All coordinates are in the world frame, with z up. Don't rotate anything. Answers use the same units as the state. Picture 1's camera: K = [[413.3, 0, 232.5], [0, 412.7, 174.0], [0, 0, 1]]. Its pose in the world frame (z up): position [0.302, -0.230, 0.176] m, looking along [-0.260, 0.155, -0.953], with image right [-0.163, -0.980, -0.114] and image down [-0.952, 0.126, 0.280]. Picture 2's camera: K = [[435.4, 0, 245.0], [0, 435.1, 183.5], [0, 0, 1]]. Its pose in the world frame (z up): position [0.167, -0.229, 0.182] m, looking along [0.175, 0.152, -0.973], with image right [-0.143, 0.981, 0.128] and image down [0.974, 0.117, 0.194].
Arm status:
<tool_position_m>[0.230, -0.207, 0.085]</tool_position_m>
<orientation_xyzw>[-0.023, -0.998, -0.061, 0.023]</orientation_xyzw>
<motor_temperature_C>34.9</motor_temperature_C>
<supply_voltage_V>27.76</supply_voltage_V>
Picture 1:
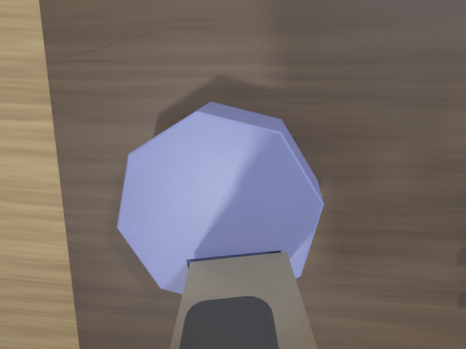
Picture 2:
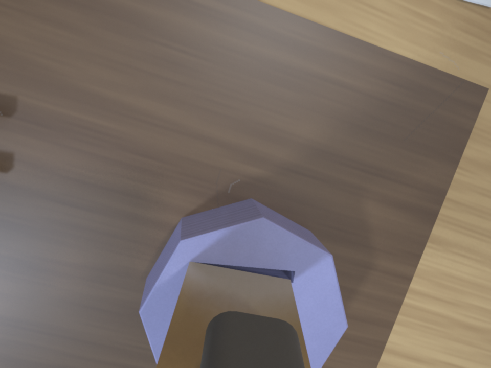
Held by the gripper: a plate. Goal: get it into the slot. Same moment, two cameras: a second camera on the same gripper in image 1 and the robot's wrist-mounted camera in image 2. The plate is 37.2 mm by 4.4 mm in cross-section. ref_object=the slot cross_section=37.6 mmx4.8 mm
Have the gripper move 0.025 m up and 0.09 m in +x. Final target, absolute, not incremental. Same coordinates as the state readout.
[0.320, -0.207, 0.110]
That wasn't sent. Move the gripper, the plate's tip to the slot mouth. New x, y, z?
[0.230, -0.205, 0.083]
